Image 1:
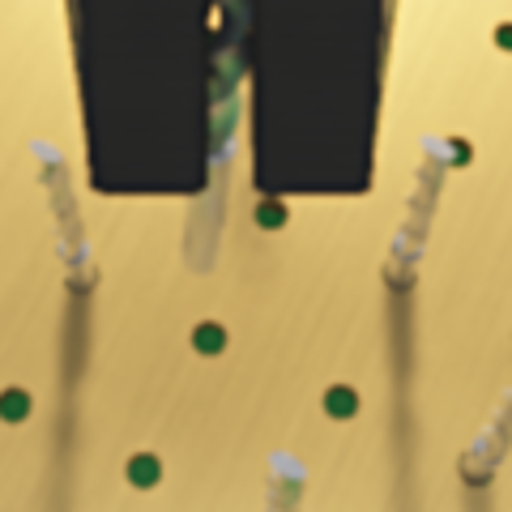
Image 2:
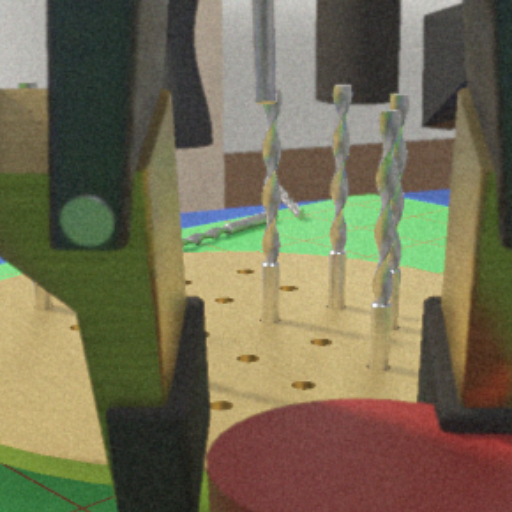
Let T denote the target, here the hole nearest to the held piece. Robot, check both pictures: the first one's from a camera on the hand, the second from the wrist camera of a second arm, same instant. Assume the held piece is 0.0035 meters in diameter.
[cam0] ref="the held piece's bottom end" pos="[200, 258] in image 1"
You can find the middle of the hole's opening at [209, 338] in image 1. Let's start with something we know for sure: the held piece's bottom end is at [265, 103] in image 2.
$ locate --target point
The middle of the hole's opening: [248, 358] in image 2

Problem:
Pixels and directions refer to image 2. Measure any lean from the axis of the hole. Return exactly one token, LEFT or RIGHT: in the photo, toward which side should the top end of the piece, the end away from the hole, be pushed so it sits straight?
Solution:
RIGHT
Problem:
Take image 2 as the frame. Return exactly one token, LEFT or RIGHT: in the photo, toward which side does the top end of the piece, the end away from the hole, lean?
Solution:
LEFT
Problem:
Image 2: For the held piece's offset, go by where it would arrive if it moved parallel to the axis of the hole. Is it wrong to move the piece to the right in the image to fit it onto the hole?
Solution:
Yes
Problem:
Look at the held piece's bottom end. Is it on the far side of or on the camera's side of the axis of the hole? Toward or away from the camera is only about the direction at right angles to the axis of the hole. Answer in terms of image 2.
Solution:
Camera's side
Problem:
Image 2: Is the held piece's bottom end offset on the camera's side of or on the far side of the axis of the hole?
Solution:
Camera's side
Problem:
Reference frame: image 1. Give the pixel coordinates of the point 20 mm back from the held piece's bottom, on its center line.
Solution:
[211, 168]
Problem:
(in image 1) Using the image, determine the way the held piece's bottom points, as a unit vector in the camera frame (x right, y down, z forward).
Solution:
[-0.04, 0.47, 0.88]
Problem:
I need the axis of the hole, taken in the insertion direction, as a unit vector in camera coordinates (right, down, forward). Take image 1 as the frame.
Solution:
[0.02, 0.41, 0.91]
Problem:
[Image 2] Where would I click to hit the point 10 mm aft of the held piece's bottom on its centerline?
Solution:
[263, 36]
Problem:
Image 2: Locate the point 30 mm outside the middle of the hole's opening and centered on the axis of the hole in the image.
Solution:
[248, 182]
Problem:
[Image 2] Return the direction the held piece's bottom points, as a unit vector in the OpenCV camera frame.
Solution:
[0.03, 0.95, 0.30]
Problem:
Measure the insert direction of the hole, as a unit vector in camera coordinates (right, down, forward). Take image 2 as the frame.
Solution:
[-0.01, 0.92, 0.38]
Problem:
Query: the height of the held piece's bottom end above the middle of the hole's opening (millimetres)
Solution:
43
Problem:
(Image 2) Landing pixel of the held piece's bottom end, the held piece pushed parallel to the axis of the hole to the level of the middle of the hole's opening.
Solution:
[264, 361]
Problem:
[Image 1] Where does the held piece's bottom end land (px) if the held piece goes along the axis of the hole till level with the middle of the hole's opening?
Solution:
[207, 368]
